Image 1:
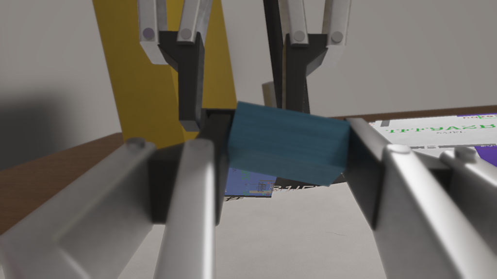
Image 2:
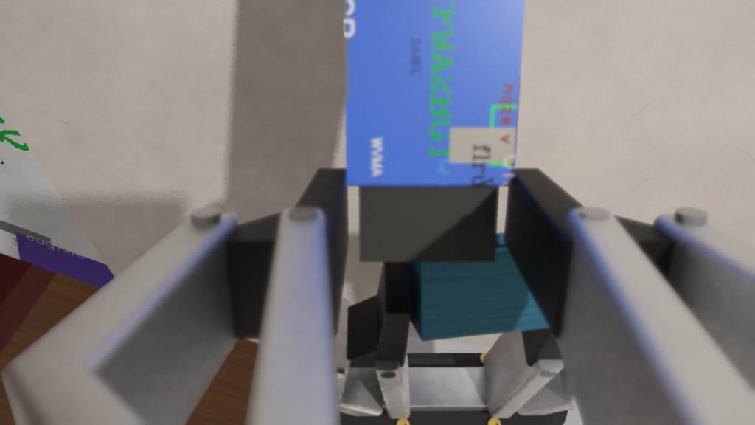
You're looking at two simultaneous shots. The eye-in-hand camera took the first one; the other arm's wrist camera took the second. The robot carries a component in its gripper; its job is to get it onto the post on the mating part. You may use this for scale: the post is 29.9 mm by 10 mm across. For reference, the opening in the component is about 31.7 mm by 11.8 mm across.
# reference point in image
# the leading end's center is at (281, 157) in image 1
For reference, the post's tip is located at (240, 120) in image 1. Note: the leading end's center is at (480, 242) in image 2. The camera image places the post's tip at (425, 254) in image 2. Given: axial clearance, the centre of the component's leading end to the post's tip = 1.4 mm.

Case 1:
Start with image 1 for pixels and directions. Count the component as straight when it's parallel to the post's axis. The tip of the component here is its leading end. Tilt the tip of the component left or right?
Right
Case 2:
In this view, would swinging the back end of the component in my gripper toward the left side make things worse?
No
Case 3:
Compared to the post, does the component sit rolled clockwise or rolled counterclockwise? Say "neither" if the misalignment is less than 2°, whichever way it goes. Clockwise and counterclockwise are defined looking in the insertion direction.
clockwise
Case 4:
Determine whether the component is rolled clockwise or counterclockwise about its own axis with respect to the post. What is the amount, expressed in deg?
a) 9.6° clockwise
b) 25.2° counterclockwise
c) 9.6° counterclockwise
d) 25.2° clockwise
a
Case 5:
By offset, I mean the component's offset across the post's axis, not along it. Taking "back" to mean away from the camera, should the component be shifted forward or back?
back
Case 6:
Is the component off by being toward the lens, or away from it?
Toward the lens, 13 mm.
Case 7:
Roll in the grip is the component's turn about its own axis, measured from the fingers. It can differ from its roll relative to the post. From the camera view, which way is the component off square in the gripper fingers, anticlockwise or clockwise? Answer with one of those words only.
clockwise
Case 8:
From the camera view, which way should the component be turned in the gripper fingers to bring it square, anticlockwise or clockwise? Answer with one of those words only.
anticlockwise
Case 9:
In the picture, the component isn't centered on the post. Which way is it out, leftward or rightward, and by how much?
Rightward, 16 mm
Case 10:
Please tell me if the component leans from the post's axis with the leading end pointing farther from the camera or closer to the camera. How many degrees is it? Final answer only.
closer, 1.9°
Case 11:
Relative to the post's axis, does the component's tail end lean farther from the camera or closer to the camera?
farther
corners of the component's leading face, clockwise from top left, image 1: (237, 128), (333, 146), (328, 187), (228, 167)
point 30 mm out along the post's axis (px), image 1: (237, 81)
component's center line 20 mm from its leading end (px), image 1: (289, 135)
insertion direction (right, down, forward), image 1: [0.00, 0.35, 0.94]
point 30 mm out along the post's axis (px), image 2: (422, 372)
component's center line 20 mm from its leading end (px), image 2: (480, 315)
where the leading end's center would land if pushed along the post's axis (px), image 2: (481, 236)
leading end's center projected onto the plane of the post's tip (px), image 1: (281, 158)
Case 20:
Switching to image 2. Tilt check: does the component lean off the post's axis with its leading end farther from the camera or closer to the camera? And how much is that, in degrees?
farther, 1.5°
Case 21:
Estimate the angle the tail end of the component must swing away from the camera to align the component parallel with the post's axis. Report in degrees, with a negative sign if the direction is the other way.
1.5
